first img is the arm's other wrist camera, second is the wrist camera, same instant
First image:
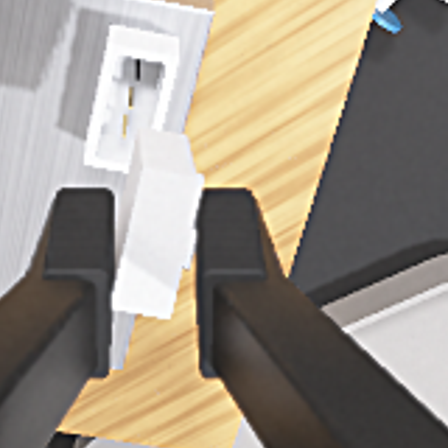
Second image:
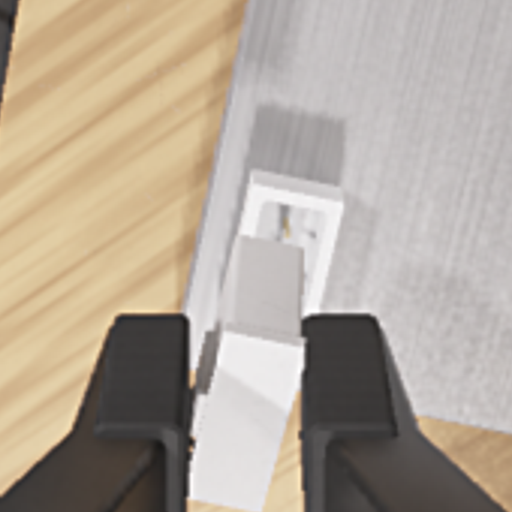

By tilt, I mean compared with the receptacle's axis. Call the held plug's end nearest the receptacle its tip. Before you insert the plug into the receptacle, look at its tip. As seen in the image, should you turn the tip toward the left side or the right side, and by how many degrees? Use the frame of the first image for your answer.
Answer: The right side, 2 degrees
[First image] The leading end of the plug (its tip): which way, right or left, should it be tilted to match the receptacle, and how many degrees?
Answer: Right, 2°
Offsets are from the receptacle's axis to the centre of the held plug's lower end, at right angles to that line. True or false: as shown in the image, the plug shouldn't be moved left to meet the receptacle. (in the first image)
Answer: False
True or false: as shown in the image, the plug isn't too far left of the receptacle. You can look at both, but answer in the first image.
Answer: True
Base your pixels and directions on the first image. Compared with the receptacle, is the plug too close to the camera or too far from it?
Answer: Too far
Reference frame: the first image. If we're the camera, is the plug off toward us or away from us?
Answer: away from us
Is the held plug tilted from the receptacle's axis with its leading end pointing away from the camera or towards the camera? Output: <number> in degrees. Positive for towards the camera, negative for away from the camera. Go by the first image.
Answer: -12
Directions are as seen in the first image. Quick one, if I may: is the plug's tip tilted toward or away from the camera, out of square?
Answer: Away
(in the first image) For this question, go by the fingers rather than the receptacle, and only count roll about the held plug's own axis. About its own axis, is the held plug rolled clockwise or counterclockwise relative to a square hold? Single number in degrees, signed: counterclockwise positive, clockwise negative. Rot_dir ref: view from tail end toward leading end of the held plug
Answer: -12
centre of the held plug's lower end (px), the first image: (150, 190)
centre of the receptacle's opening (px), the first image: (130, 111)
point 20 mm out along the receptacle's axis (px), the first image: (128, 168)
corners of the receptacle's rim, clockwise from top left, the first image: (117, 53), (168, 63), (143, 167), (94, 158)
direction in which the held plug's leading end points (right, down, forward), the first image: [-0.04, -0.27, 0.96]
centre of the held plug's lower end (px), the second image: (252, 312)
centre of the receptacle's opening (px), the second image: (278, 280)
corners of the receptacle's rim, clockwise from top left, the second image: (262, 198), (329, 212), (293, 360), (228, 347)
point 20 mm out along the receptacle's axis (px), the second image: (281, 331)
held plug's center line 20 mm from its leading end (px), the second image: (244, 405)
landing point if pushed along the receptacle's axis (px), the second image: (251, 258)
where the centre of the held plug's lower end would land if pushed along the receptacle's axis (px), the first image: (150, 127)
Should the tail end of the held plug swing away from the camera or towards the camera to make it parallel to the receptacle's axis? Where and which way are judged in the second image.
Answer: towards
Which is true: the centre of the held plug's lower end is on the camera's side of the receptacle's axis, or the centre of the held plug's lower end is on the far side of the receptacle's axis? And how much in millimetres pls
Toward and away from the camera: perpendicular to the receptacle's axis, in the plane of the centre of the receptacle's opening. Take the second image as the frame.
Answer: camera's side, 3.2 mm
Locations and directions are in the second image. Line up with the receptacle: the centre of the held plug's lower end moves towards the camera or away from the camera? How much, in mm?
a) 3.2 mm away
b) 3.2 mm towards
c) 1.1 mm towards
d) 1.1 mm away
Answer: a
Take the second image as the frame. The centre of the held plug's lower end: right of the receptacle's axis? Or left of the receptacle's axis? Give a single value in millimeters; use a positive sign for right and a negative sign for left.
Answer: -3.5
